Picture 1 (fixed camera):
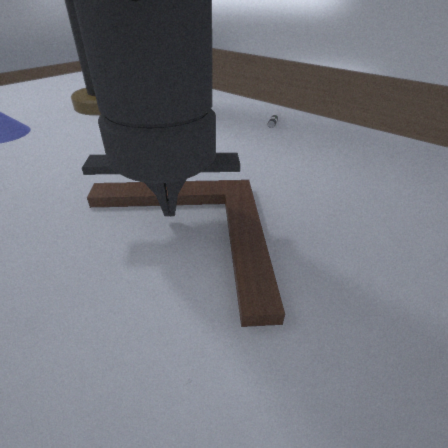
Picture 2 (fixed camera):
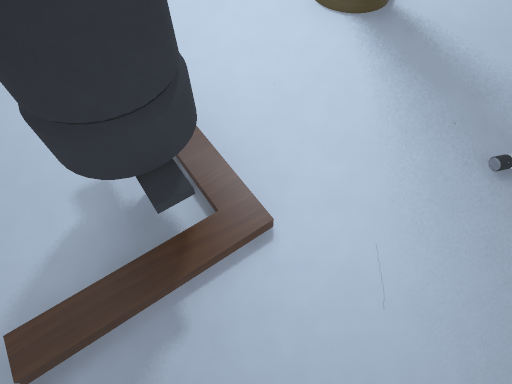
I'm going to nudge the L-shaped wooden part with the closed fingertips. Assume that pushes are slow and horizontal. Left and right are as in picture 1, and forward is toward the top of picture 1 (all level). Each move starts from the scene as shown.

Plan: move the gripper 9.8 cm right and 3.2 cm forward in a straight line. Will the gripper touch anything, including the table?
Yes

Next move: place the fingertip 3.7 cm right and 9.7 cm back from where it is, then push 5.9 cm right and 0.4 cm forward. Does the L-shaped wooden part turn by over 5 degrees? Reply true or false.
true

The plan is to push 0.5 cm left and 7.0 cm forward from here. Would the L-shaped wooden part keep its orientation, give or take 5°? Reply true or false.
false

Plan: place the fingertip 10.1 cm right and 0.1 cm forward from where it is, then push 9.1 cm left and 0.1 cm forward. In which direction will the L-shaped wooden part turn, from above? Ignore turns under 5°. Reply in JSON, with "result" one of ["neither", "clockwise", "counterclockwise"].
{"result": "neither"}

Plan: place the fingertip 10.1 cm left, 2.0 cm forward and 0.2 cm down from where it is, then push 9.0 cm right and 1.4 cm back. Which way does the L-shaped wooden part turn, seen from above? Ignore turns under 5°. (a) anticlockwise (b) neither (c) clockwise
b

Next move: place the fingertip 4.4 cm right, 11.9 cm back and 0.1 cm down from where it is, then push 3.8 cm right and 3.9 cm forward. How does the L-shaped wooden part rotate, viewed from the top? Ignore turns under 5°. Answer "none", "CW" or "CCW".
CCW

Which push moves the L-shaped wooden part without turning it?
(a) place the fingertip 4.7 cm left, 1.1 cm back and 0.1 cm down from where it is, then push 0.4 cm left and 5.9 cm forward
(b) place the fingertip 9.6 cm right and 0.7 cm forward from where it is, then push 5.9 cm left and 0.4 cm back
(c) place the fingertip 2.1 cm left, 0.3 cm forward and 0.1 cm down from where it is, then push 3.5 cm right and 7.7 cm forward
(b)

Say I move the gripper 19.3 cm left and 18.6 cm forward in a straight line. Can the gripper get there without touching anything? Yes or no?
No

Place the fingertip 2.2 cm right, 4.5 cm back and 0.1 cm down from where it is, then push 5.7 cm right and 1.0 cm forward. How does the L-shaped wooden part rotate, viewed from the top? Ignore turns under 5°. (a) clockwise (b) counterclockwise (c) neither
b

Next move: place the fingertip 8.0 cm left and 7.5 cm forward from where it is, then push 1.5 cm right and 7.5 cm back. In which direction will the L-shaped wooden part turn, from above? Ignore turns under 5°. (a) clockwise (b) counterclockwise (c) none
b
